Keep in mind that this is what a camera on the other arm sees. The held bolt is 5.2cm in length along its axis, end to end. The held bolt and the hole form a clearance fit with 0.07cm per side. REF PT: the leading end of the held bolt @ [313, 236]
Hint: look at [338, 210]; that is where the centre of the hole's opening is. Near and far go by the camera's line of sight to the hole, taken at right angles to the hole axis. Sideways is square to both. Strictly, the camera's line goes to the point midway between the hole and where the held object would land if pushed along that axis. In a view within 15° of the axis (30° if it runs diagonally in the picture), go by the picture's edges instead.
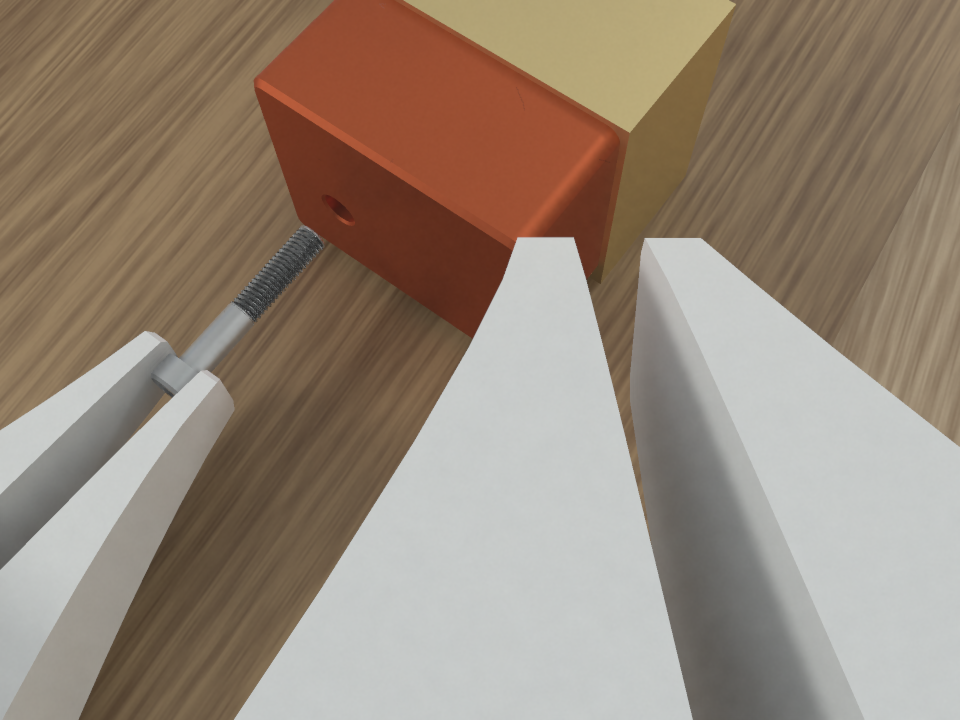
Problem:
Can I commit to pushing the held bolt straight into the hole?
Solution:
No. Move the held bolt 0.5 mm farther from the camera. Then slide it straight in.

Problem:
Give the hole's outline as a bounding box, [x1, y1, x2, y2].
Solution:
[323, 196, 352, 223]

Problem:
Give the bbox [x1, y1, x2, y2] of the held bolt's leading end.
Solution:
[301, 224, 325, 247]

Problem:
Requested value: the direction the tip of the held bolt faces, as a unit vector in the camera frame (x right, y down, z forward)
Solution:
[0.59, -0.74, 0.31]

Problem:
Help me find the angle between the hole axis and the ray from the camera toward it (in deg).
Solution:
71

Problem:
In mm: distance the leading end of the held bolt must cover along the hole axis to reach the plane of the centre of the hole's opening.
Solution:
9.5 mm

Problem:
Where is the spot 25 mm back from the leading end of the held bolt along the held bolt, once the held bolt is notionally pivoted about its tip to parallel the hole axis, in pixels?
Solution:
[245, 309]

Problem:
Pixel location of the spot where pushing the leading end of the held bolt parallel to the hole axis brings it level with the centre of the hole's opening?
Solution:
[338, 209]

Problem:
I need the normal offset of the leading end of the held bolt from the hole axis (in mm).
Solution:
0.5
